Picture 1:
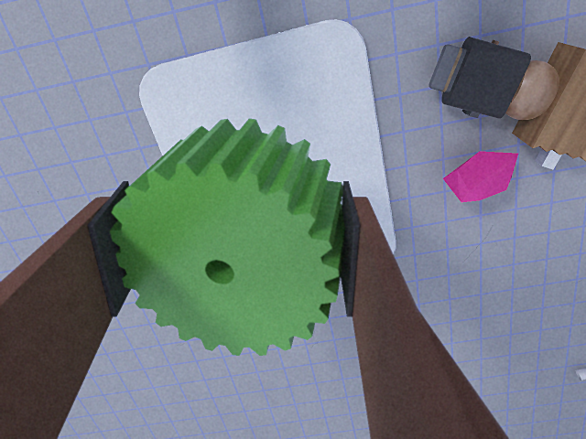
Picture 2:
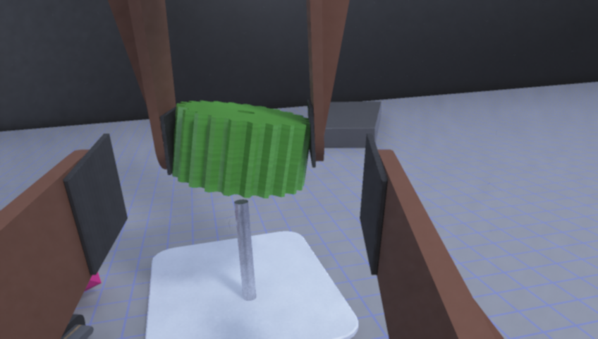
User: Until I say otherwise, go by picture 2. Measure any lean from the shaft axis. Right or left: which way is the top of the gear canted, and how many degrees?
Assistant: Right, 11 degrees

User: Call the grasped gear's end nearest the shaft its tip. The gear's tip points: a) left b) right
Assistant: a

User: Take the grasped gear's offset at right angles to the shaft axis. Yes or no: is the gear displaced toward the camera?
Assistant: Yes

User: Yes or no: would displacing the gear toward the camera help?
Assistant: No
